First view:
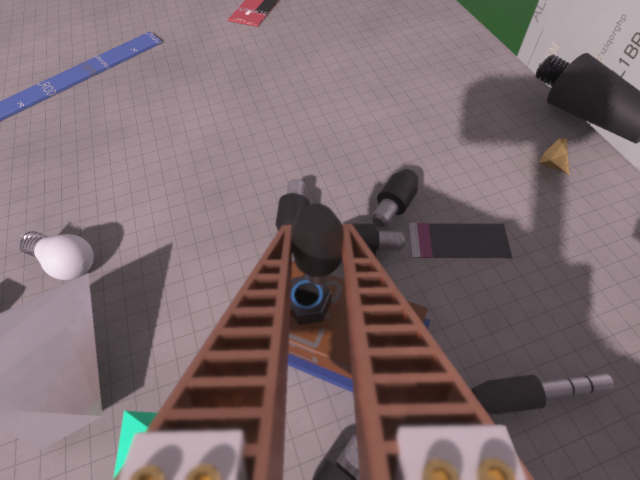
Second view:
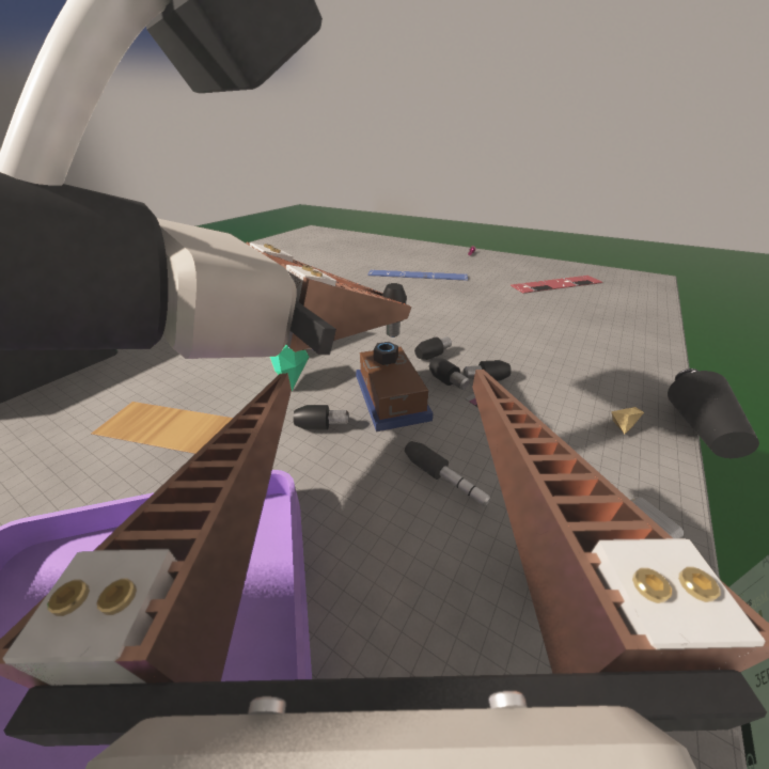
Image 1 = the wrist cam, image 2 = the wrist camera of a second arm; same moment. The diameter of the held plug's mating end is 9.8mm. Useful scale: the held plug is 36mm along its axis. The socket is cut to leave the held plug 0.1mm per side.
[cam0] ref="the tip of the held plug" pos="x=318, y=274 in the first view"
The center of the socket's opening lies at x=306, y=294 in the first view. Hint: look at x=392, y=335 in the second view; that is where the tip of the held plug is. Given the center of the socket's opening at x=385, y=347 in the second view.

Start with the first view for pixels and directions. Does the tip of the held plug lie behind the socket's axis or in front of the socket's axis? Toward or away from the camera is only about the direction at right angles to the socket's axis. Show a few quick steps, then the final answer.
The first view: tip at x=318, y=274, socket at x=306, y=294
The second view: tip at x=392, y=335, socket at x=385, y=347
Let g be the gap along the axis, d the offset away from the first view's camera, and s the offset to the right in the first view
s ≈ 5.3 mm
In the first view it looks 6.3 mm out along the axis: 0.43 g + 0.9 d - 0.03 s = 6.3
In the second view it looks 8.6 mm out along the axis: 0.87 g + 0.35 d - 0.35 s = 8.6
Solving: g = 11.3 mm, d = 1.8 mm
Answer: behind

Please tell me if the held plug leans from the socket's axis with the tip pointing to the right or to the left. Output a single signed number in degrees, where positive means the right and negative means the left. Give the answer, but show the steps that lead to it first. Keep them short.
Tip at x=318, y=274
30 mm back along its center line: x=316, y=228
If it were straight, that would be at x=313, y=229
The difference has a component of 3.4 px to the right
At about 3.25 px/mm, that's 3.4 / 3.25 = 1.0 mm
Its tail end leans asin(1.0 / 30) = 2° that way, so its tip points to the left
Answer: -2

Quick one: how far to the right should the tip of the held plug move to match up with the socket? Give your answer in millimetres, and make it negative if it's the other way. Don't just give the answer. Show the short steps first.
Tip at x=318, y=274, socket at x=306, y=294
Gap along the axis ≈ 11.2 mm
Pushed straight in, it lands at x=319, y=288
Its miss has a component of 13.5 px to the right
Scale that way ≈ 2.56 px/mm
Offset = 13.5 / 2.56 = 5.3 mm
Answer: -5.3

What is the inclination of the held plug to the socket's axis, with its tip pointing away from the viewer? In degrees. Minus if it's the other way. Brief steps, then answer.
If it were straight, the held plug would be seen about 28° from end-on
It's seen about 28° from end-on
Its tail end leans 28 - 28 = 0°
Answer: 0
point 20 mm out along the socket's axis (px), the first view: x=302, y=269
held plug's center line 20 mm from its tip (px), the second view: x=393, y=308
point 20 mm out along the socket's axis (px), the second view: x=385, y=322
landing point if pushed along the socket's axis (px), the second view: x=392, y=348

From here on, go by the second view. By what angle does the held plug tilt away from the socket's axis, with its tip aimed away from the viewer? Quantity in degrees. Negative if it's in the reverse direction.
1

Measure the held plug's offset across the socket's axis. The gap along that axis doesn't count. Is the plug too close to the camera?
Yes.

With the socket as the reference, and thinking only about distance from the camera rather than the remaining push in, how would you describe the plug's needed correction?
Further from the camera
